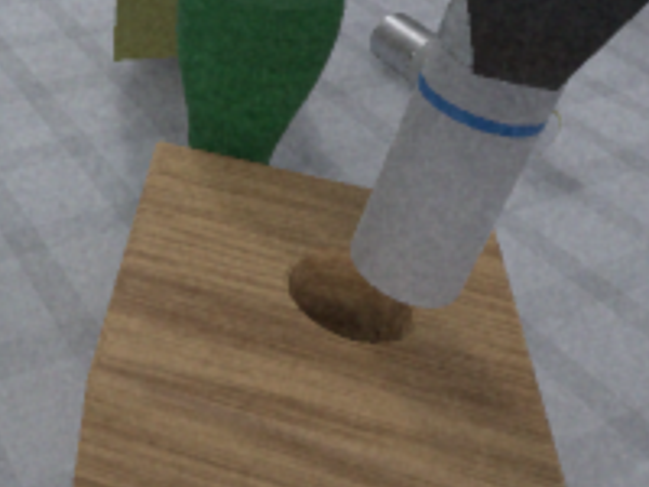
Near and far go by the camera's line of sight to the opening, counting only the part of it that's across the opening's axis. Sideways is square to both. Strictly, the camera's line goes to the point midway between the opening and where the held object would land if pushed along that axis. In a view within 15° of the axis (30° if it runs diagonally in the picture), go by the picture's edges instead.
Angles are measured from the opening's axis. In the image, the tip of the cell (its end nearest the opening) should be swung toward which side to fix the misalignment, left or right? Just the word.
right

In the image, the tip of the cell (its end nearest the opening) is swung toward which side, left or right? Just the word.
left

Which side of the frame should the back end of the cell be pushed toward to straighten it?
Left

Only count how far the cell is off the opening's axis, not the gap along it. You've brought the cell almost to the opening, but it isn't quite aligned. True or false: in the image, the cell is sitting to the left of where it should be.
False

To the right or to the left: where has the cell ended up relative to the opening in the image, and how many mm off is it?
To the right, 5.3 mm
